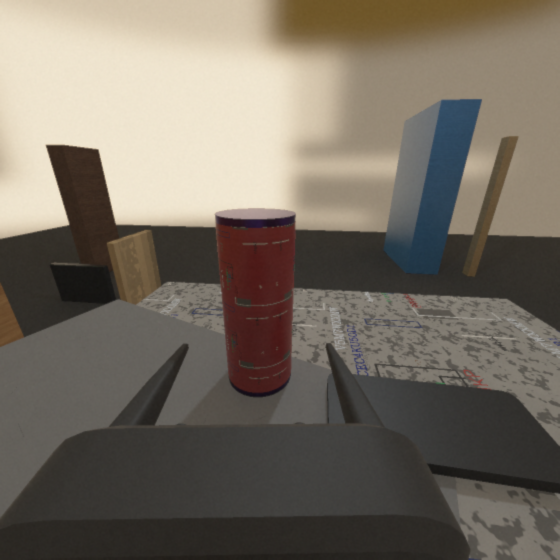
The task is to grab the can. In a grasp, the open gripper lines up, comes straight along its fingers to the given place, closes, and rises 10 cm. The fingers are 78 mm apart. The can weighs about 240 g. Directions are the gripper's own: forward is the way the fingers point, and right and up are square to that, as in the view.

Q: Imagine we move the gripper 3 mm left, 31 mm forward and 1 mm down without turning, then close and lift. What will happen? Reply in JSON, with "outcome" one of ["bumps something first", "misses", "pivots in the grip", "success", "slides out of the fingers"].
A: {"outcome": "slides out of the fingers"}

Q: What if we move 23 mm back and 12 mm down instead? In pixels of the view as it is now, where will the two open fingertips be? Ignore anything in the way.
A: [177, 393] and [332, 392]

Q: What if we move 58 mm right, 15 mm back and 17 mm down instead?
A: [292, 389] and [434, 388]

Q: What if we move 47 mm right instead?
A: [272, 345] and [407, 345]

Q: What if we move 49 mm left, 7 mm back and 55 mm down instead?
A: [116, 425] and [242, 424]
